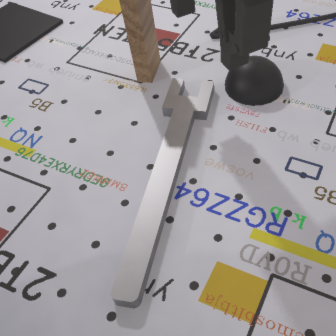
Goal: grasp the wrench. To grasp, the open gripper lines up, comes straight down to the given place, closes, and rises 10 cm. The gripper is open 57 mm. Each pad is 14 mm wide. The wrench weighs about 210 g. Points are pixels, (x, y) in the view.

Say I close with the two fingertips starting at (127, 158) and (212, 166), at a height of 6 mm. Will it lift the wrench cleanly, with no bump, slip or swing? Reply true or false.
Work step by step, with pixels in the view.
Way in: clear.
The fingers overlap it by 3 mm from their tips.
Width at the pads: 14 mm
Once gripped, the pads press on it head-on.
Weight: about 210 g
Center of mass: (169, 161), 2 mm horizontally from the middle of where it's gripped
The pads can hold that.
Answer: true
